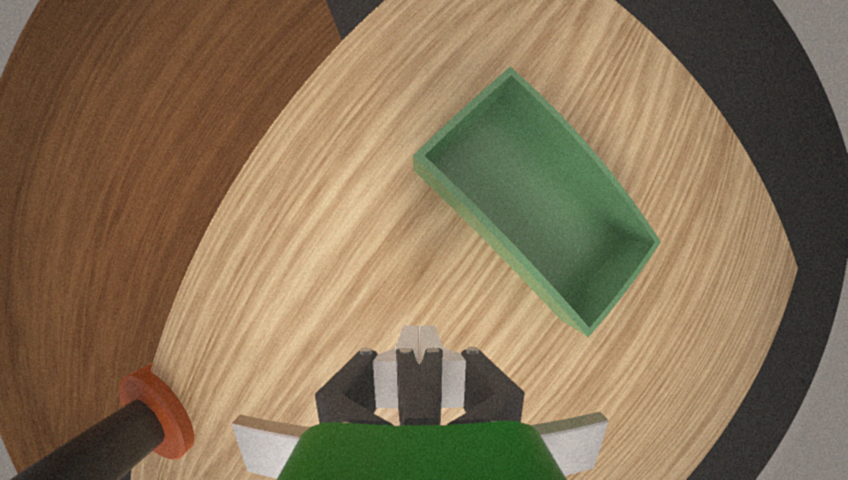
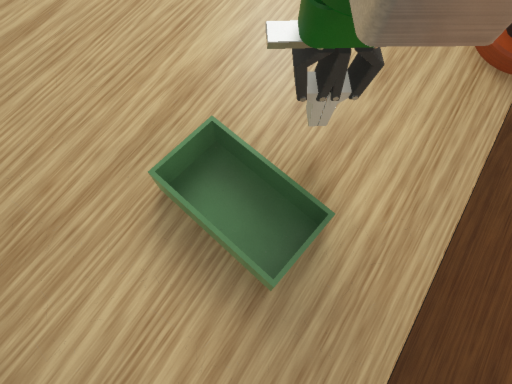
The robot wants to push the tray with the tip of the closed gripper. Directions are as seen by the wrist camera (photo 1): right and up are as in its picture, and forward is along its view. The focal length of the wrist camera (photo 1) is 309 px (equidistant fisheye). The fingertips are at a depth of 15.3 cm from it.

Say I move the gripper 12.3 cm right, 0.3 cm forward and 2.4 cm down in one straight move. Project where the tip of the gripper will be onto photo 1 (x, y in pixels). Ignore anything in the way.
(616, 364)

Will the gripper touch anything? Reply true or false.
false
